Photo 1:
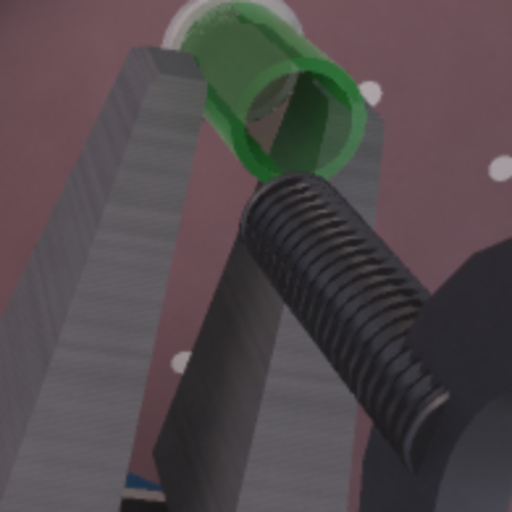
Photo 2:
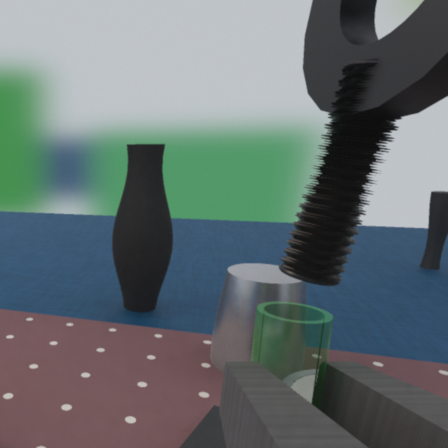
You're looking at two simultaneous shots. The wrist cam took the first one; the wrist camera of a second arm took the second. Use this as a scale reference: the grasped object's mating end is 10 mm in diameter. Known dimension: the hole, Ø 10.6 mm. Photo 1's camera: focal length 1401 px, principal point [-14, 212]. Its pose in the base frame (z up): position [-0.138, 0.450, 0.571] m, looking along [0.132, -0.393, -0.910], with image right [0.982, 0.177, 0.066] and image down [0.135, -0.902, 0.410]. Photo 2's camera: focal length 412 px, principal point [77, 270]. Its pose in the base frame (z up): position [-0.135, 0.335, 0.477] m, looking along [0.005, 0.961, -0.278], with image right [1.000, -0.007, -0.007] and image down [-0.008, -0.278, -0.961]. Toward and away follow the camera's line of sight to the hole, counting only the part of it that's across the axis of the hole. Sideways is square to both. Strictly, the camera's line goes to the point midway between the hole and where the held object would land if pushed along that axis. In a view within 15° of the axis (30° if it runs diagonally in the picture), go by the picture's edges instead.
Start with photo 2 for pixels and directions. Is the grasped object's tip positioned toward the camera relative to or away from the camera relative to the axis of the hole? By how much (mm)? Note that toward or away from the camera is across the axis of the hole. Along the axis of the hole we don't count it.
Toward, 6.6 mm

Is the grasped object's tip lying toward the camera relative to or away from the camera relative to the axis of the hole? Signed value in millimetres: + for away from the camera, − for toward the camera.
-6.6

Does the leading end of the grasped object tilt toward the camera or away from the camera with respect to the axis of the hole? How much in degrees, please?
Away, 1 degree

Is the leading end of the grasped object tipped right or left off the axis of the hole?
Left

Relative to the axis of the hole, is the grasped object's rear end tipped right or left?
Right
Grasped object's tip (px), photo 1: [288, 216]
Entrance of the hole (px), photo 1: [298, 124]
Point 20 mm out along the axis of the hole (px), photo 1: [368, 196]
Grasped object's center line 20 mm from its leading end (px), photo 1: [385, 336]
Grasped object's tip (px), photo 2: [307, 276]
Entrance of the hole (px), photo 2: [293, 311]
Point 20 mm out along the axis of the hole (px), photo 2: [306, 207]
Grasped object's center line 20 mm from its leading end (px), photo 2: [349, 158]
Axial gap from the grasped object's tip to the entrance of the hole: 8.7 mm
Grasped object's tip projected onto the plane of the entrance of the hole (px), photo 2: [301, 323]
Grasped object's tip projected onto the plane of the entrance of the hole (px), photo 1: [263, 184]
